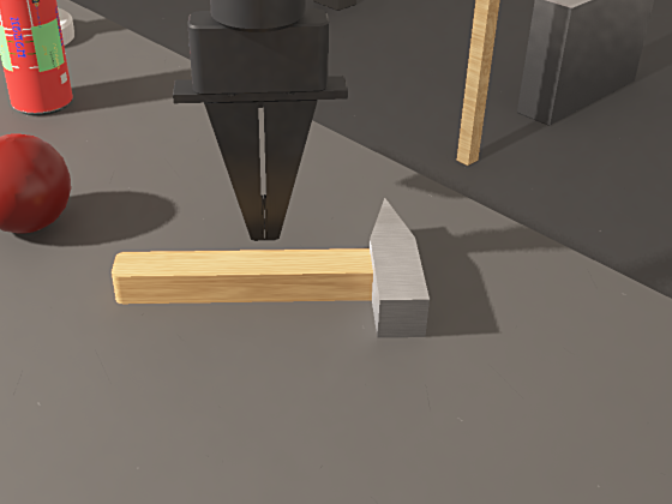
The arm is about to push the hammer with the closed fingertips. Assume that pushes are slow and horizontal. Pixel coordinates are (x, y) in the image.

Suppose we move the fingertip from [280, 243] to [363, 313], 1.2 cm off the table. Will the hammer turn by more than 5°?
Yes.
